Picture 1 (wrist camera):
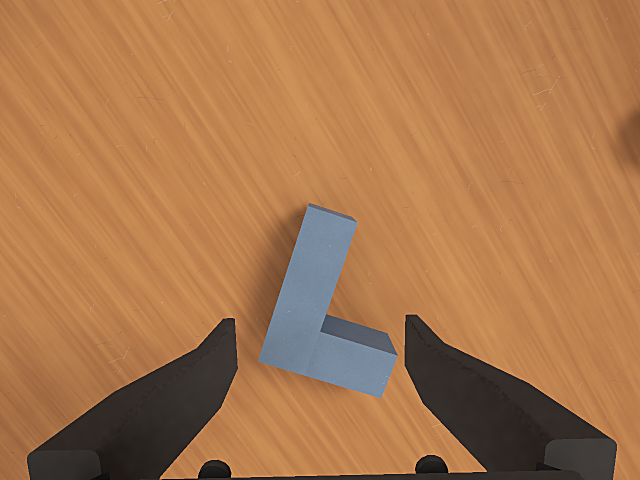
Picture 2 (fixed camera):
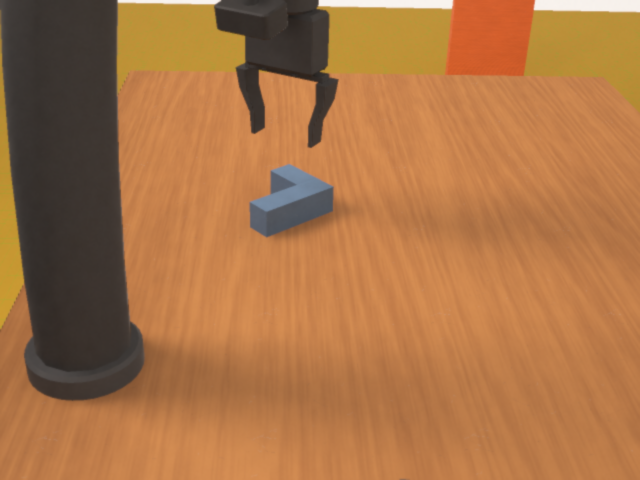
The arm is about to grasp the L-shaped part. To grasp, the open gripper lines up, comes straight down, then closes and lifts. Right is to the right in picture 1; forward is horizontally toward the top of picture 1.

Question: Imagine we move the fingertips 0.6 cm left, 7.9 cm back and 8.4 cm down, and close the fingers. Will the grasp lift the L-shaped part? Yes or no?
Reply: No

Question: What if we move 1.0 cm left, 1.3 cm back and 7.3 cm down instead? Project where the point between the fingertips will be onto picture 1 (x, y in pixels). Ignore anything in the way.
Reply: [302, 306]

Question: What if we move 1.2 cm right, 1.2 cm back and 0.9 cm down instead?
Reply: [349, 360]

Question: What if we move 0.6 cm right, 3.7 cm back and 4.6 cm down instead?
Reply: [331, 370]
